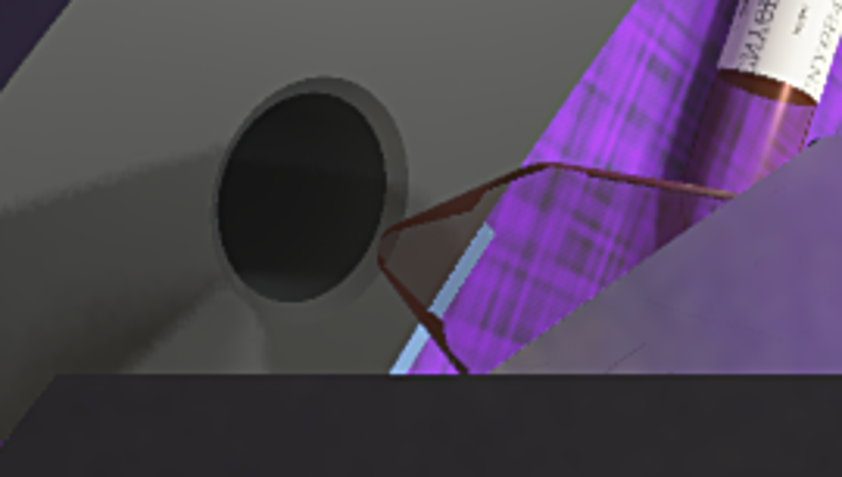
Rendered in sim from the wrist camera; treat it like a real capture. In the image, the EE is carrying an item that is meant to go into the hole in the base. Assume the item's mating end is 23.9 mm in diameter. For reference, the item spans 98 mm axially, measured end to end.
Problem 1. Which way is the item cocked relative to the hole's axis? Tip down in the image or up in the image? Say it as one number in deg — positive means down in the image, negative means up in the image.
2

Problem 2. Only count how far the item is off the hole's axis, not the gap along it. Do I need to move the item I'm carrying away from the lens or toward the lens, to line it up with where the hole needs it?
I need to move it toward the lens.

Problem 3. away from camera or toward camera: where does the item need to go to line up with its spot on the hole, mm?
toward camera, 0.9 mm

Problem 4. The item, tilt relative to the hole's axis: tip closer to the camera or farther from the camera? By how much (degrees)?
Farther, 2 degrees

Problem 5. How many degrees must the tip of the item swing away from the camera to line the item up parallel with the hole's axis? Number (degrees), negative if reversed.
-2
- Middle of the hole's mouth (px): (315, 201)
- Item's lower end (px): (398, 250)
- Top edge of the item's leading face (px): (405, 223)
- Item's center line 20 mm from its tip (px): (526, 283)
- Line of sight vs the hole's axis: 37 degrees
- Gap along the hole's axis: 15.9 mm
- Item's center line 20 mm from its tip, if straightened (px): (528, 291)
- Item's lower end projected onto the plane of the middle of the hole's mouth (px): (314, 224)
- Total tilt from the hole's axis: 2 degrees
